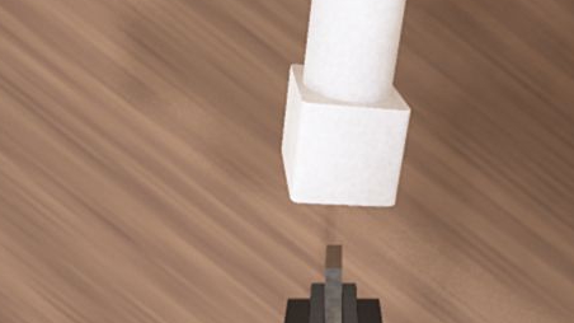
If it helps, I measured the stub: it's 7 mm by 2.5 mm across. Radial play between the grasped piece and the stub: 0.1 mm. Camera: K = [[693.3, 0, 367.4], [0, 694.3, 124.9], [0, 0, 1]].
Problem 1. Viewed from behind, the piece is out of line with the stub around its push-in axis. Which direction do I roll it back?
Clockwise

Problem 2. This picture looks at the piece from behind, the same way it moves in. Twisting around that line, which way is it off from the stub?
Counterclockwise.

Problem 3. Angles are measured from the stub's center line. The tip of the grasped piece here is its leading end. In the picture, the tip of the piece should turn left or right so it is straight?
right

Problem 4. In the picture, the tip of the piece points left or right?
left

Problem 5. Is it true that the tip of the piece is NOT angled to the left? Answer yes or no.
no
